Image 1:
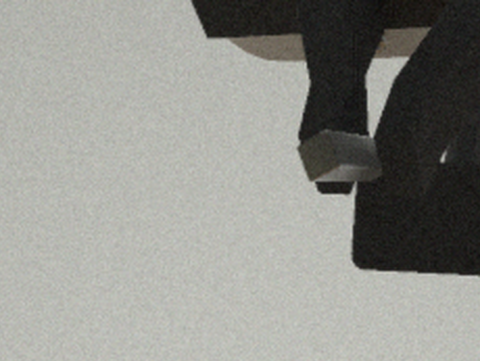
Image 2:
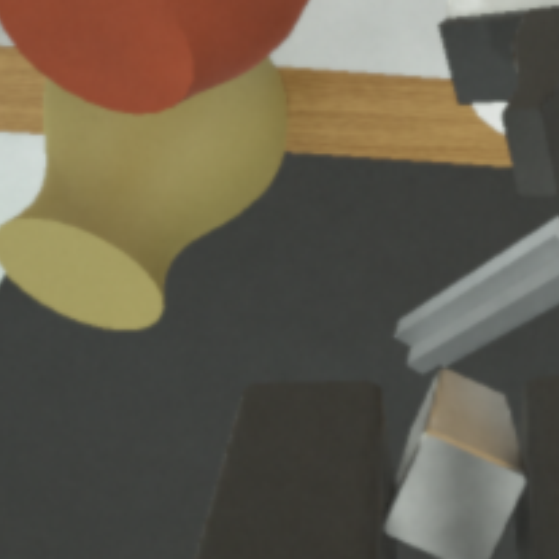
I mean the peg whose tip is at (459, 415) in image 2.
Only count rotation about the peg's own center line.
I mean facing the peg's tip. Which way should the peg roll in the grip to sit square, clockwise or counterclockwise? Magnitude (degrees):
clockwise, 26°
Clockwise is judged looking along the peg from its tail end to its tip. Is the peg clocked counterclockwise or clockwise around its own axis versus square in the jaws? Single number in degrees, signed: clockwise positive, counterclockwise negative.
26
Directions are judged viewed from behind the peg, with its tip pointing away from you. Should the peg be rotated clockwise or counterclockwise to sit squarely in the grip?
counterclockwise
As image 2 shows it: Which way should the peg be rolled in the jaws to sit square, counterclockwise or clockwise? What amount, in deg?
counterclockwise, 26°
